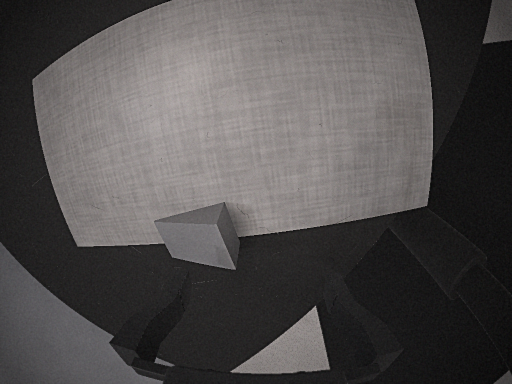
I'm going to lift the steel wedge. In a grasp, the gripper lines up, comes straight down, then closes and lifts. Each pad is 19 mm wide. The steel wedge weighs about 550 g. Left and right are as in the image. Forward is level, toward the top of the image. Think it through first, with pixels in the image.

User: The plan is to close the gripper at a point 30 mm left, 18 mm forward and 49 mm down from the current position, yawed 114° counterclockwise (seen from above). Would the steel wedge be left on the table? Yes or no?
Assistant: Open fingertips: [195, 174] and [245, 264]
Their height above the table: 21 mm
Way in: clear.
The fingers overlap it by 19 mm from their tips.
Width at the pads: 43 mm
Once gripped, the pads press on it head-on.
Weight: about 550 g
Center of mass: [202, 236], 24 mm horizontally from the middle of where it's gripped
The pads can hold that.
Answer: No
